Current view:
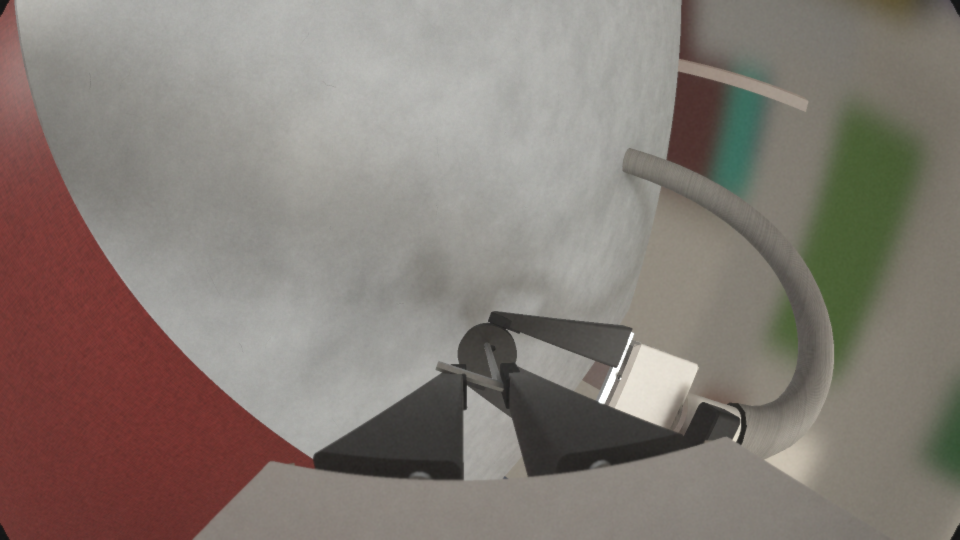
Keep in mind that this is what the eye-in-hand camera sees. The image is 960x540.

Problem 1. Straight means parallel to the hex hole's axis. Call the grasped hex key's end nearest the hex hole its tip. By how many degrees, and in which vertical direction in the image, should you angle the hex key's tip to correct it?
3° down
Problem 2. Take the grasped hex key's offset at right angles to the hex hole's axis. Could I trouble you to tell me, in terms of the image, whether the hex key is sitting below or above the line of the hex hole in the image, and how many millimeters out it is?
Above, 3.8 mm
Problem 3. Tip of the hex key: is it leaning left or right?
Left.
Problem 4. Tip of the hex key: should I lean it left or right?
Right.
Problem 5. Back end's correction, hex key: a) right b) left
b
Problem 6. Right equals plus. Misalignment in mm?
-3.4 mm
